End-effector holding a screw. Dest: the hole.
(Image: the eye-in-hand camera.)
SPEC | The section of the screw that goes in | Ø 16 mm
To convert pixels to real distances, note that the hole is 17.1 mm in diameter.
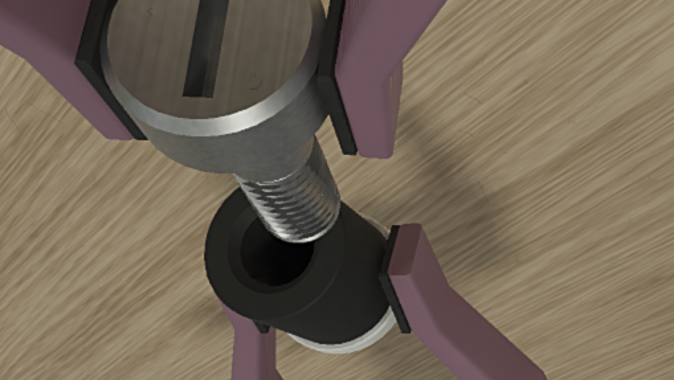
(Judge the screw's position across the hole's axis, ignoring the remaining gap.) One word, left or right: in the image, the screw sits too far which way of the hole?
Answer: right
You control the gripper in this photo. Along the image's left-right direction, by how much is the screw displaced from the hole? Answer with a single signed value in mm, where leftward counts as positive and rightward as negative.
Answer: -11 mm
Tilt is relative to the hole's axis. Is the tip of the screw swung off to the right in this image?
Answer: No.
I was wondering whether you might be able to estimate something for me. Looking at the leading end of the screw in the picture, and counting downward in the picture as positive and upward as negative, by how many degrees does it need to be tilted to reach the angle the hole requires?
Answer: -6°
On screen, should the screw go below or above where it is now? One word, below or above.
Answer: below
